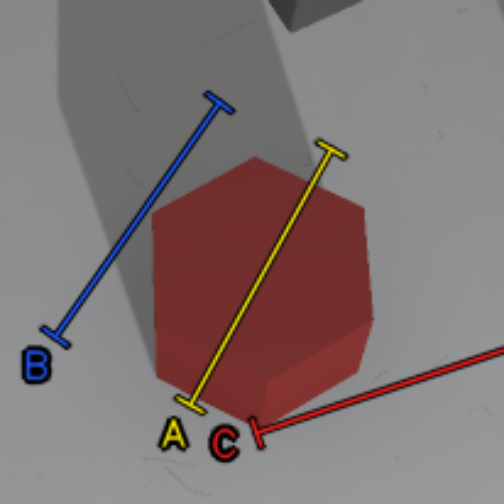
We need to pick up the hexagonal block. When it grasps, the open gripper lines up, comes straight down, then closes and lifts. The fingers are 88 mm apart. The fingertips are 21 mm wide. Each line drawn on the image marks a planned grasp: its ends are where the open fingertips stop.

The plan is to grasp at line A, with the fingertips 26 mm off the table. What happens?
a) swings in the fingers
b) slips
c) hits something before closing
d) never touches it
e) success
e
